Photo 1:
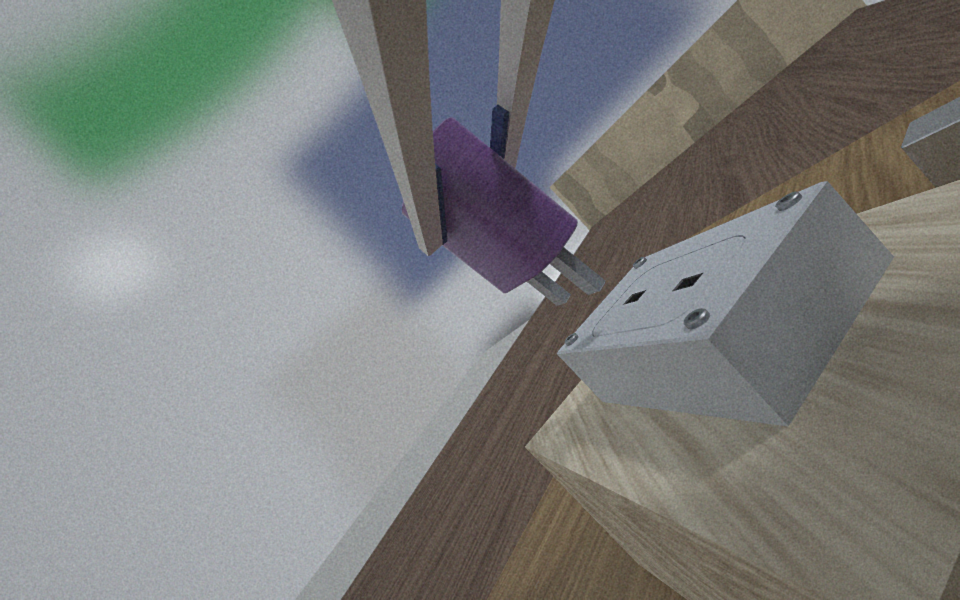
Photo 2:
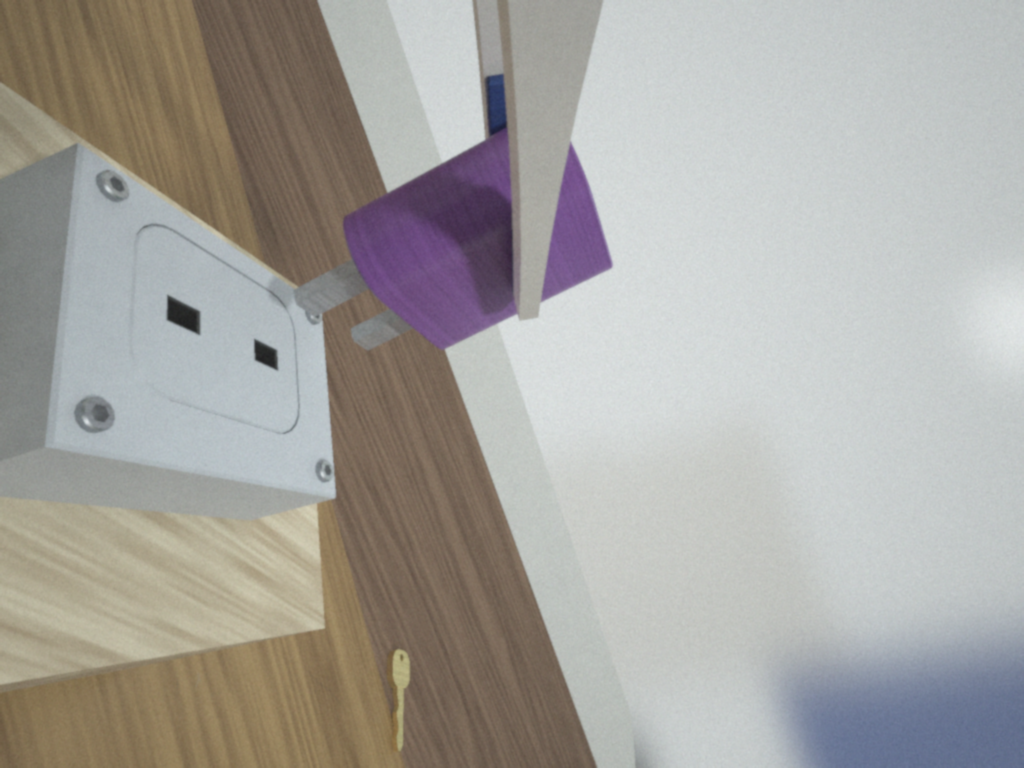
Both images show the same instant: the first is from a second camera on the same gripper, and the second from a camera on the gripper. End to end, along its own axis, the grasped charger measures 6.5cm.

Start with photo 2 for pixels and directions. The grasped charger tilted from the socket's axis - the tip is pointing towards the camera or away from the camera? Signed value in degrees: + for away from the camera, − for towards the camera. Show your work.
If it were straight, the grasped charger would be seen about 63° from end-on
It's seen about 67° from end-on
Its rear end leans 67 - 63 = 4° away from the camera, so its tip points towards the camera
So: -4
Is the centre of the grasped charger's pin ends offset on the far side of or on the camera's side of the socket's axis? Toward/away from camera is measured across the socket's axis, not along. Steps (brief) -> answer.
Photo 2: tip at (332,323), socket at (228,337)
Photo 1: tip at (579,295), socket at (658,290)
Let g be the gap along the axis, d the offset away from photo 2's camera, and s the offset downward in photo 2
s ≈ 4.5 mm
In photo 2 it looks 21.6 mm out along the axis: 0.81 g + 0.59 d - 0.01 s = 21.6
In photo 1 it looks -18.9 mm across the axis (right is positive): -0.94 d + 0.34 s = -18.9
Solving: g = 10.9 mm, d = 21.7 mm
So: far side
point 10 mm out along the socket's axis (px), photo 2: (270,322)
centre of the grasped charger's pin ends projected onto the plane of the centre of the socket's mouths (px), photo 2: (292,337)
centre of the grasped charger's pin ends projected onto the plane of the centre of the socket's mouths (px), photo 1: (602,319)
